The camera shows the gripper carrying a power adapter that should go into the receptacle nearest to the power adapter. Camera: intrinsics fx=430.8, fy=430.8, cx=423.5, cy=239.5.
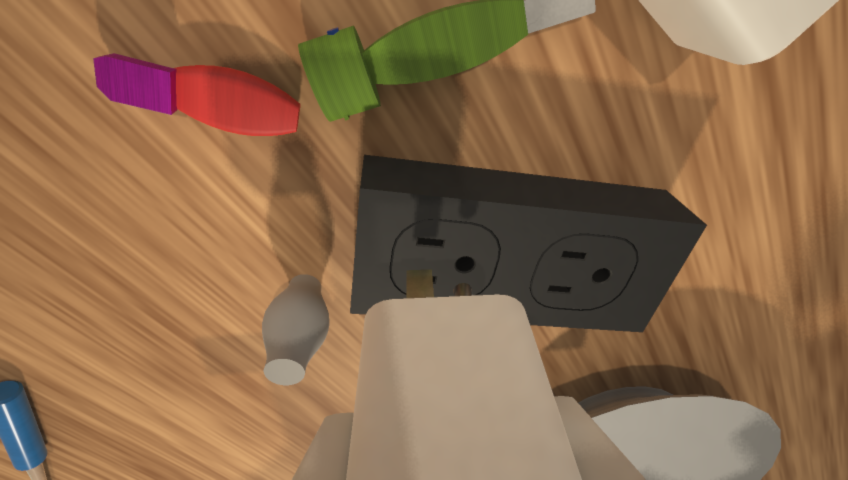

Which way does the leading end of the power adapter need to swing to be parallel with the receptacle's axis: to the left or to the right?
left

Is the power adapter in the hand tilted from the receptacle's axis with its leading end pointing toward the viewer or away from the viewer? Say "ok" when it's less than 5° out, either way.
ok

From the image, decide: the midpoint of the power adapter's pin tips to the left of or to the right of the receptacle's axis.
left

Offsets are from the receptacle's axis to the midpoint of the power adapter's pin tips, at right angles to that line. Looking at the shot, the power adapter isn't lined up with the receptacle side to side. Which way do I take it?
Right

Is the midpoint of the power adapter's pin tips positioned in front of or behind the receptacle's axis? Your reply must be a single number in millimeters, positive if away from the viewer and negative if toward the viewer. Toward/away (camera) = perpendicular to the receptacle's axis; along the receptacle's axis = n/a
-0.5

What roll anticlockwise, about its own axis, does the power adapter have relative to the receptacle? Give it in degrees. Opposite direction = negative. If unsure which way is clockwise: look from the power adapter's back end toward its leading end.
10

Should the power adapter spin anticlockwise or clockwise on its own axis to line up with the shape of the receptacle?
clockwise

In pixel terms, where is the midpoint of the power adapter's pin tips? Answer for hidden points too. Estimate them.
[439, 289]

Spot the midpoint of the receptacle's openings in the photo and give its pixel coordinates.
[444, 263]

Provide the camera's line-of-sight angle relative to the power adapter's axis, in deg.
40°

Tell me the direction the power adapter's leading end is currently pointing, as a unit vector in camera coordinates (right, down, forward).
[-0.03, -0.55, 0.84]

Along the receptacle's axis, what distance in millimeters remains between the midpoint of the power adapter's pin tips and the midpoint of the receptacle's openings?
11.5 mm

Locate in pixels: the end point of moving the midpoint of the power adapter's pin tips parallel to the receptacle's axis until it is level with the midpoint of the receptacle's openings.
[435, 263]

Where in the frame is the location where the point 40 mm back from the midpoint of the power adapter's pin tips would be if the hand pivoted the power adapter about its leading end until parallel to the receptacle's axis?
[461, 433]

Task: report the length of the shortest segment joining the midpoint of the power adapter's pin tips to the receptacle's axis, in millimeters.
2.6 mm
